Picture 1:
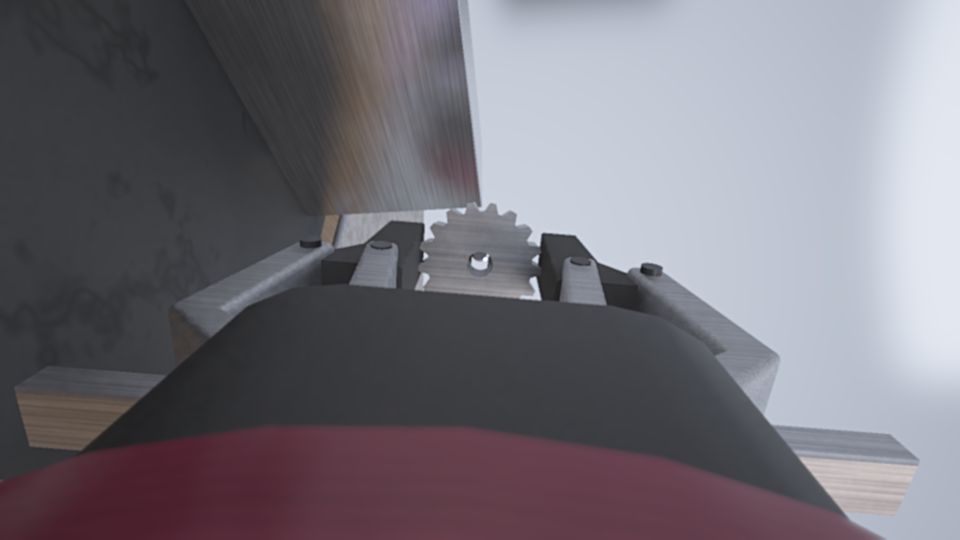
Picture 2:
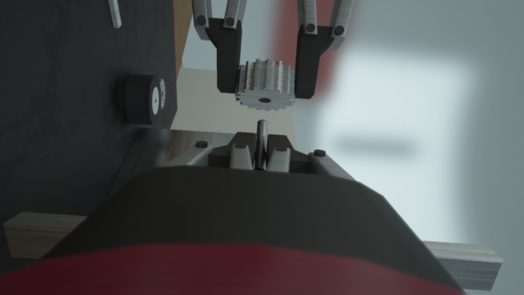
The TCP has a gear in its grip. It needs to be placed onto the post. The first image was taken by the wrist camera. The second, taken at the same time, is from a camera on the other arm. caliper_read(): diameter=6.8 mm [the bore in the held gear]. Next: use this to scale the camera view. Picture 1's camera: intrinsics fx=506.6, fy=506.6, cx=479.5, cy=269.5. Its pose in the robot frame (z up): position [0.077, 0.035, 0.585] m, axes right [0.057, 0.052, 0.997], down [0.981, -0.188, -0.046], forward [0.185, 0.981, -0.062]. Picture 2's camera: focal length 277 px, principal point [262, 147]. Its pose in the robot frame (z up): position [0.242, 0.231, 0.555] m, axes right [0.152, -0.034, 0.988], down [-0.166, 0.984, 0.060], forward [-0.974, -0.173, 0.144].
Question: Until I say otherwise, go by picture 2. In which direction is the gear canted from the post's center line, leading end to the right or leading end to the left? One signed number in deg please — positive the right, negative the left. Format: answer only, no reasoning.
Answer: 0
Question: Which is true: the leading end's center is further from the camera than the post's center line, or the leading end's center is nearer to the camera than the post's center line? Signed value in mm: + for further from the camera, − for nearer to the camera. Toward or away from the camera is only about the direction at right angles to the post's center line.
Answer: -0.3
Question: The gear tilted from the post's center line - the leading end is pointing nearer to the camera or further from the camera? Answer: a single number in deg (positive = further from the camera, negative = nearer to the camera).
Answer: 0
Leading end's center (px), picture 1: [480, 257]
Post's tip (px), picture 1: [480, 253]
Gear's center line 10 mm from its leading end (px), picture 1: [480, 262]
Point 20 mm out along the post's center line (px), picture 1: [479, 260]
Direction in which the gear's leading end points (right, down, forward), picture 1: [0.01, -0.14, 0.99]
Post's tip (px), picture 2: [262, 121]
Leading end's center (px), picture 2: [264, 100]
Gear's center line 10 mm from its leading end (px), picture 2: [266, 83]
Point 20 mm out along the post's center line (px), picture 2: [265, 86]
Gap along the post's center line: 11.7 mm
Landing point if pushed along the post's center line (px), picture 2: [263, 120]
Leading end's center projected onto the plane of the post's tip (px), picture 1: [480, 253]
